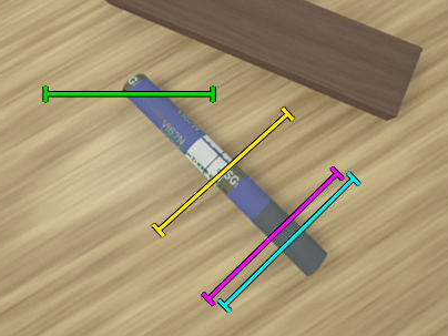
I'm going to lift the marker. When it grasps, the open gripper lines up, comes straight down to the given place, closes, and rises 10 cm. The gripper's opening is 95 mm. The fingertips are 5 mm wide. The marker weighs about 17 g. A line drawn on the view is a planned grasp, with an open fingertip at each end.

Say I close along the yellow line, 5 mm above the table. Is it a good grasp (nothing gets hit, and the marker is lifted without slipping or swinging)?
Yes.
